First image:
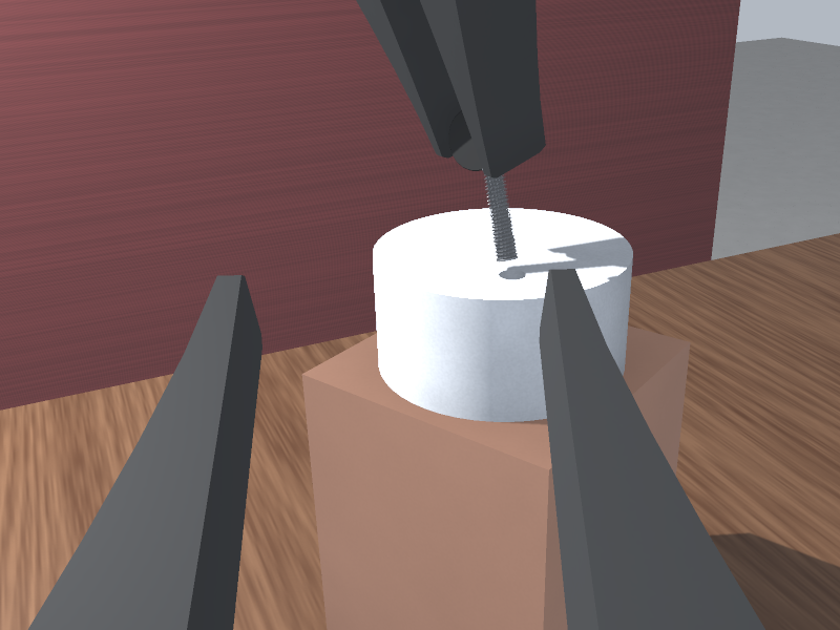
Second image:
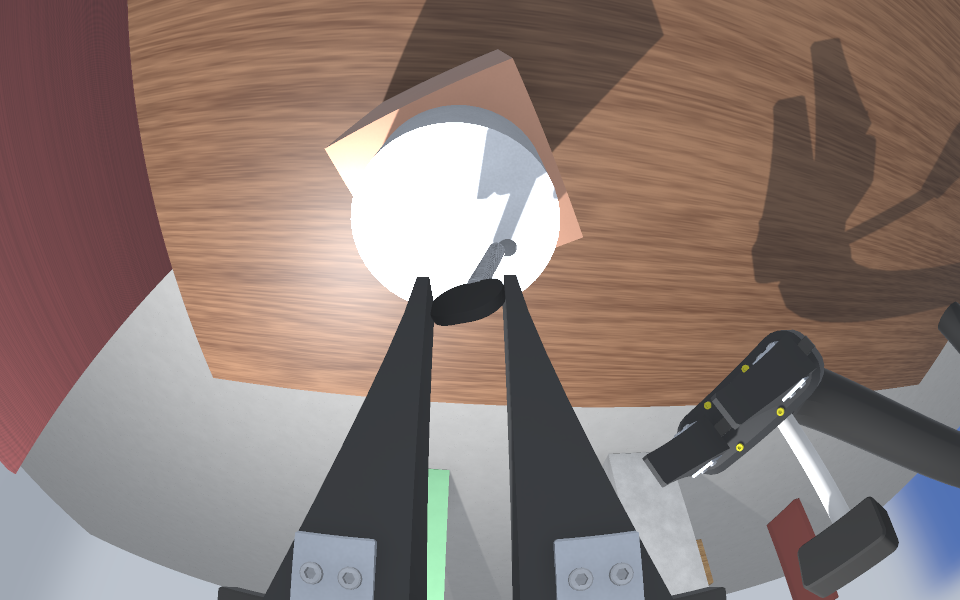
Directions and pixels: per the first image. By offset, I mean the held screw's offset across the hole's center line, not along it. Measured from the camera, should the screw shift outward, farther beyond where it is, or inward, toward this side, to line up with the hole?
Inward
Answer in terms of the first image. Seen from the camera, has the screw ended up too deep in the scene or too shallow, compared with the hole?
Too deep
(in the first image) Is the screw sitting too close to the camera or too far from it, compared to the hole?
Too far
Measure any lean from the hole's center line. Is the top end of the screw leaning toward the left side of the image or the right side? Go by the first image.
Left side
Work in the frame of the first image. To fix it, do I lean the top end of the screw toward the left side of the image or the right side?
Right side
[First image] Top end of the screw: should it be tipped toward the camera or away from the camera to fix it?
toward
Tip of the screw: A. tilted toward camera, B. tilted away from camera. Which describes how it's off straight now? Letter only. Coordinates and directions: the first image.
A
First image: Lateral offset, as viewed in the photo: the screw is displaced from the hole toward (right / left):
Left
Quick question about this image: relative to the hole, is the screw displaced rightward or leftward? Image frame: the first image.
It's displaced leftward.
